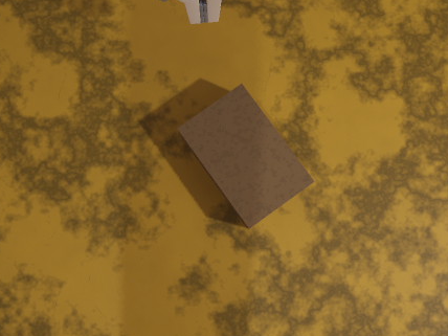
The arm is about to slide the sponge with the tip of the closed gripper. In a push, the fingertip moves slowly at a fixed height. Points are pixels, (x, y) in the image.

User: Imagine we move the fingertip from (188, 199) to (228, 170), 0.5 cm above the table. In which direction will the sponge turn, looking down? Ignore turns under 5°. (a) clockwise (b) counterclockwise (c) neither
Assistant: c
